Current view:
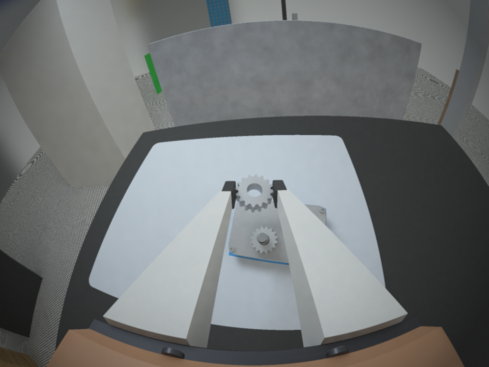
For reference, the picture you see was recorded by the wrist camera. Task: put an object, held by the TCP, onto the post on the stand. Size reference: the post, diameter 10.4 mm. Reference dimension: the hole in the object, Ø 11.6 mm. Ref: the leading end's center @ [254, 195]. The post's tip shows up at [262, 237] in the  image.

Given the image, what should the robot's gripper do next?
Swing the object's back end 11 degrees to the left and 10 degrees toward the bottom of the picture, pivoting on its leading end. Shift the object 1 mm to the right and 28 mm toward the bottom of the picture. Then guide it straight on.
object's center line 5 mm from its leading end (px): [254, 192]
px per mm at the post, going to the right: 1.1
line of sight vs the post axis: 9 degrees
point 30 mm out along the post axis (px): [258, 233]
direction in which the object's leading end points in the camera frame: [0.00, 0.54, 0.84]
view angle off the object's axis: 29 degrees
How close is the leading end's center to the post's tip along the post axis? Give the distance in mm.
Hard to tell from nearly end-on: roughly 36 to 56 mm. A side view would settle it.
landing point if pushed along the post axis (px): [260, 209]
